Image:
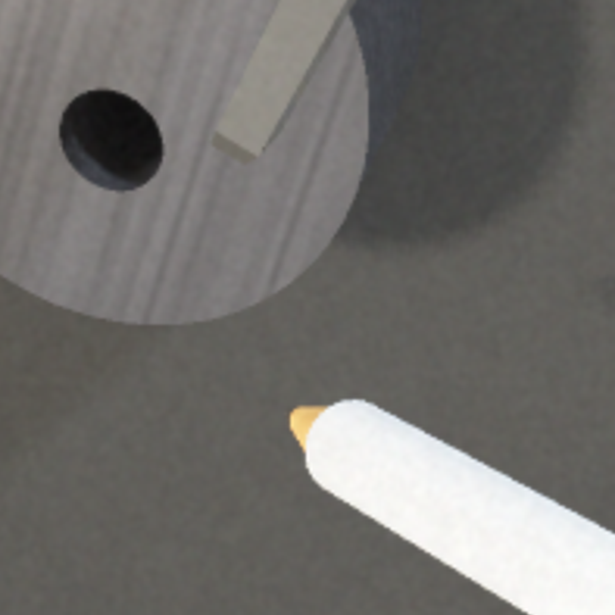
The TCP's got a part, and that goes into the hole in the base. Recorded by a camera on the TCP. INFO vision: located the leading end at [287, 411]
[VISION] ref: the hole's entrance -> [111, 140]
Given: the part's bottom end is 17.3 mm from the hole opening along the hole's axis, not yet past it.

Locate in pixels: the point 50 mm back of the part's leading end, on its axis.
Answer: [590, 585]
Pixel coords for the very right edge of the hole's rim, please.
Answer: [162, 139]
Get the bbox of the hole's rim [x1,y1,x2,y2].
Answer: [59, 89, 163, 191]
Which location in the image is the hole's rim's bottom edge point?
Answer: [121, 191]
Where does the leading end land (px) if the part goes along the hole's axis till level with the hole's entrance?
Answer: [316, 347]
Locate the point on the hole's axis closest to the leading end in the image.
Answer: [62, 192]
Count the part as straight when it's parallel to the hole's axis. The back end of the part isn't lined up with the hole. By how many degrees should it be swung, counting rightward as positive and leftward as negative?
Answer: -35.0°
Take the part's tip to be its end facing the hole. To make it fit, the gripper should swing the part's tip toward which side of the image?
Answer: Right
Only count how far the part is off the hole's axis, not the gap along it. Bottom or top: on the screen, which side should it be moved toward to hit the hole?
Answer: top
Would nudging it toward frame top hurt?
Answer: No
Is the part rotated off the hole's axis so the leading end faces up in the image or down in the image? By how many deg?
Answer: down, 1.5°
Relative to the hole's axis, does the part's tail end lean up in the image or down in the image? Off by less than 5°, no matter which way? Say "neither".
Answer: neither
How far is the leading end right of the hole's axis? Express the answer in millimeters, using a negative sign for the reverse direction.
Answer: 15
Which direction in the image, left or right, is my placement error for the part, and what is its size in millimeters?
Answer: Right, 15 mm
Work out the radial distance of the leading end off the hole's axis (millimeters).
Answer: 25 mm
